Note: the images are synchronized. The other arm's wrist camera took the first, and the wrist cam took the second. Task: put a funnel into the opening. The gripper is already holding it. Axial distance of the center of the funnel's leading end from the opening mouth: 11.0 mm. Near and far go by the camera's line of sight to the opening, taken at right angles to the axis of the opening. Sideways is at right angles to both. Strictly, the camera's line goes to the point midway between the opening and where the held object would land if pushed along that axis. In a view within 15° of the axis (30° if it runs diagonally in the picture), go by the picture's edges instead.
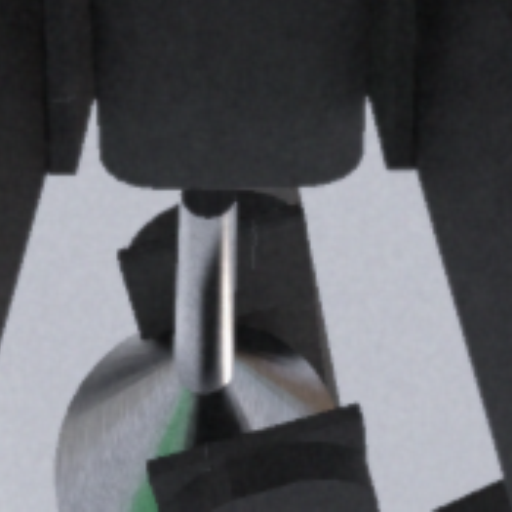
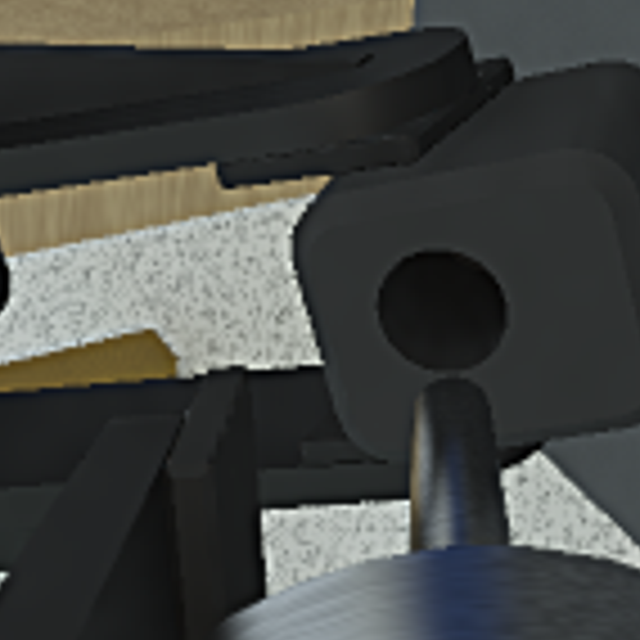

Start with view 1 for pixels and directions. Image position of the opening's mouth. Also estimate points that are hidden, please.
(246, 116)
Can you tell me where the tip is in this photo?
(208, 194)
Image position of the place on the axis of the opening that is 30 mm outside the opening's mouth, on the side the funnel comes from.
(245, 353)
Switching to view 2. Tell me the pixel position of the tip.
(452, 412)
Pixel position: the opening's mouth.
(442, 311)
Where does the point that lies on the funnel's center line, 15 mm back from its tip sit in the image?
(458, 511)
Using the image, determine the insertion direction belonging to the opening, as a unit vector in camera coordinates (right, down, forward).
[0.17, -0.35, 0.92]
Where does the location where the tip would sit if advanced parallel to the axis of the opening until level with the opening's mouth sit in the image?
(479, 350)
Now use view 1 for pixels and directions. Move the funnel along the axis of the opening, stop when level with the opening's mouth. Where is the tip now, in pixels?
(206, 101)
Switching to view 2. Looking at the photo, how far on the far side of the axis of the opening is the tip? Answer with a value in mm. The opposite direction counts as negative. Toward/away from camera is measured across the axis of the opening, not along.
2
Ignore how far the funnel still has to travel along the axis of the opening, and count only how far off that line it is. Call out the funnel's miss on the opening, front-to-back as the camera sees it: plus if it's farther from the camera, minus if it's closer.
+2 mm
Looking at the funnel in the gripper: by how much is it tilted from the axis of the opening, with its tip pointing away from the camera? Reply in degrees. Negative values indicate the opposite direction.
6
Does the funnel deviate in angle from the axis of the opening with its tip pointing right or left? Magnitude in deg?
11° left
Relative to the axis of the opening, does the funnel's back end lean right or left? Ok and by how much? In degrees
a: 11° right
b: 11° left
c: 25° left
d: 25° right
a
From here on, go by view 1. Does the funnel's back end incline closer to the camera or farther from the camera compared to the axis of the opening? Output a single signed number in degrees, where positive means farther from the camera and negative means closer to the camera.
12
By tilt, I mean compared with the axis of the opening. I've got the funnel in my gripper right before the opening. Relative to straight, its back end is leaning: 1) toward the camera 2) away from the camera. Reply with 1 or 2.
2
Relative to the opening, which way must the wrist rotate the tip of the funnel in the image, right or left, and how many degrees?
Left, 2 degrees
